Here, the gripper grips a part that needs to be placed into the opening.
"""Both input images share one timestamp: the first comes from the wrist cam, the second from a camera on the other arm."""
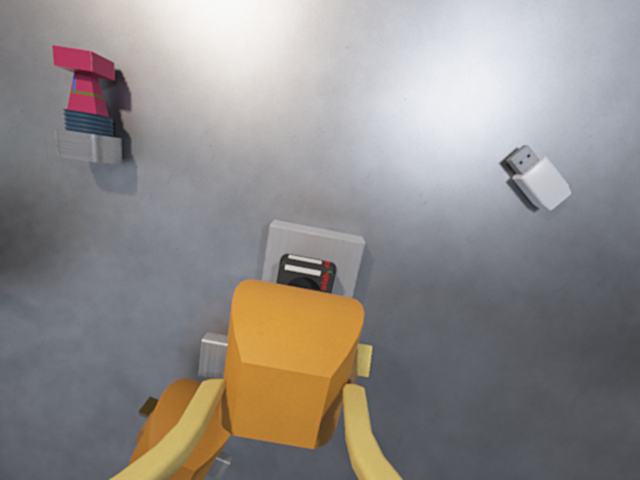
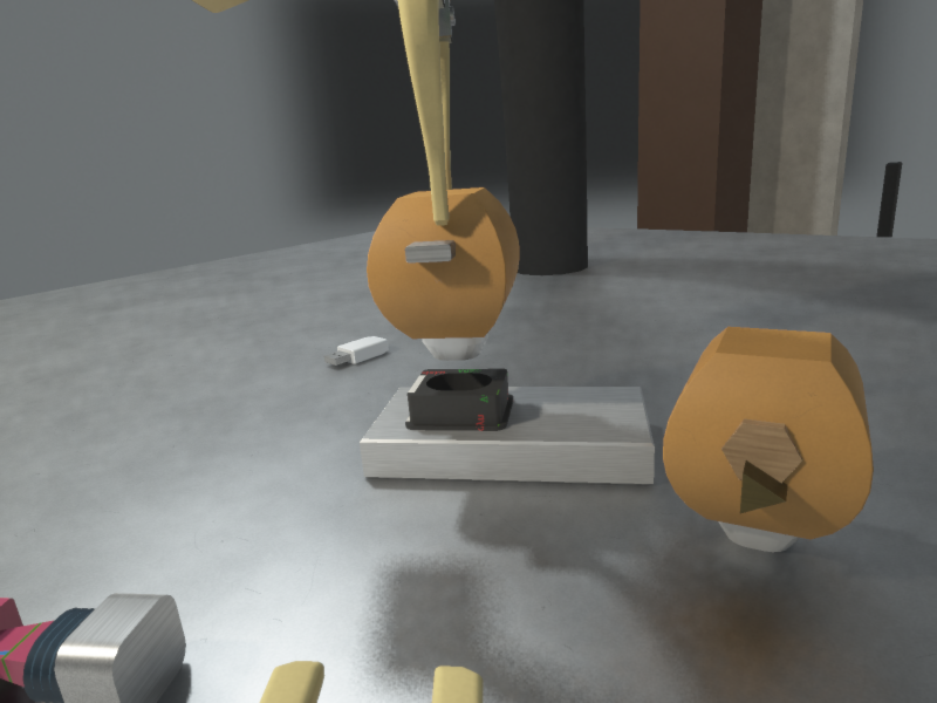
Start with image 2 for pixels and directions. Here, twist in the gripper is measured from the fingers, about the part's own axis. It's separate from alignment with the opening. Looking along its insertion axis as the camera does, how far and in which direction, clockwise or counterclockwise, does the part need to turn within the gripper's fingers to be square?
It needs to turn 9.4° counterclockwise in the fingers.
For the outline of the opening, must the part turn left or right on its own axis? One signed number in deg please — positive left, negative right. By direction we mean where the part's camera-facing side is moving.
0.0
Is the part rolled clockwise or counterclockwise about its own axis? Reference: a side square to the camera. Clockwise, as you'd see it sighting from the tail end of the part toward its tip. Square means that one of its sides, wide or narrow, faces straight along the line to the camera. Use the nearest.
Clockwise
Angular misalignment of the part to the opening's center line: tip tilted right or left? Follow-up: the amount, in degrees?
Right, 0.3 degrees
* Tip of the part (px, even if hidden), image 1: (299, 308)
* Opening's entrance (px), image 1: (301, 299)
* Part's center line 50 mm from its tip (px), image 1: (286, 374)
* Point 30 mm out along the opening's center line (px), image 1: (296, 327)
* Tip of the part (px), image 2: (456, 354)
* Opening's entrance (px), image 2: (458, 381)
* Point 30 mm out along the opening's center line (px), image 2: (453, 311)
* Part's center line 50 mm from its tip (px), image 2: (446, 232)
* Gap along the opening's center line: 11.8 mm
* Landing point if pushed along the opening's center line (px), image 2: (458, 381)
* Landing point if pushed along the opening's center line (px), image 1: (301, 298)
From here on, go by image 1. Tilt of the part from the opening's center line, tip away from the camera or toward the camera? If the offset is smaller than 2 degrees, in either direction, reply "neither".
neither
